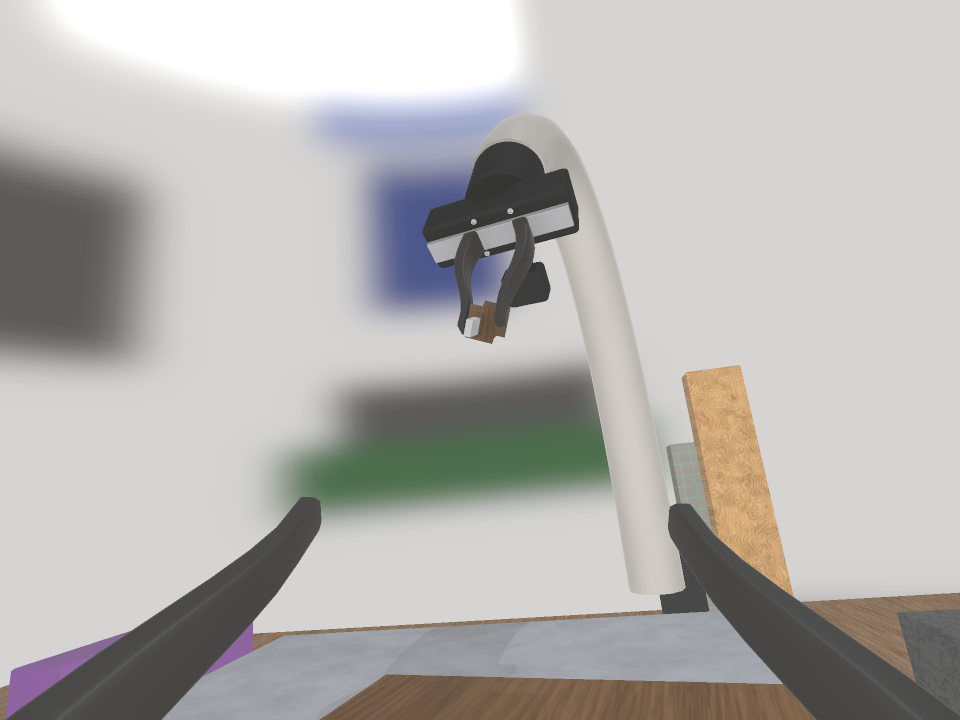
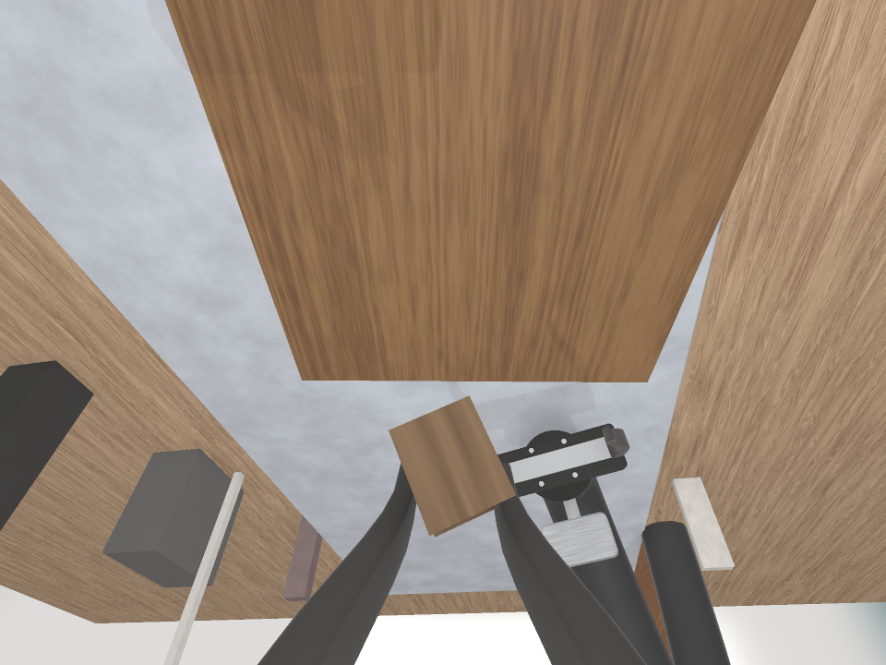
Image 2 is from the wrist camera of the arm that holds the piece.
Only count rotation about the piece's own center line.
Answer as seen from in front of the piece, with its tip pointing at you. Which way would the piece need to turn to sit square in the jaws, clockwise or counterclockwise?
counterclockwise
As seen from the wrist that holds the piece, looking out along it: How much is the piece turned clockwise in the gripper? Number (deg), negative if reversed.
-25
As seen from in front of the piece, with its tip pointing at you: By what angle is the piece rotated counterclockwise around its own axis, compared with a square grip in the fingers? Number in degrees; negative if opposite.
-25
